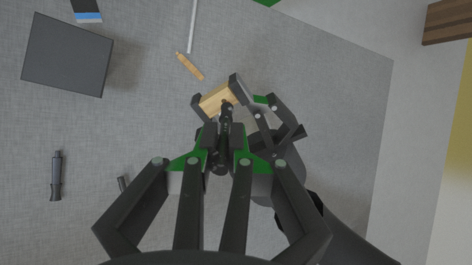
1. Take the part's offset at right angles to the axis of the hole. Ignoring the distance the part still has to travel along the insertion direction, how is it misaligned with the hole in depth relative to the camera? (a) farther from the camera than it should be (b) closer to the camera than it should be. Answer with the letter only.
b
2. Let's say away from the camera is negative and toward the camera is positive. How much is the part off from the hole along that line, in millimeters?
+3 mm
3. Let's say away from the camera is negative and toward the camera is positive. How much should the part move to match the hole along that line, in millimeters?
-3 mm
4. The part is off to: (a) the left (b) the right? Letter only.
b
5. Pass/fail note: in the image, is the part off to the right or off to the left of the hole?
Off to the right
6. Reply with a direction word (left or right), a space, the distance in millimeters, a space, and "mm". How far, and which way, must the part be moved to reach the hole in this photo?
left 3 mm
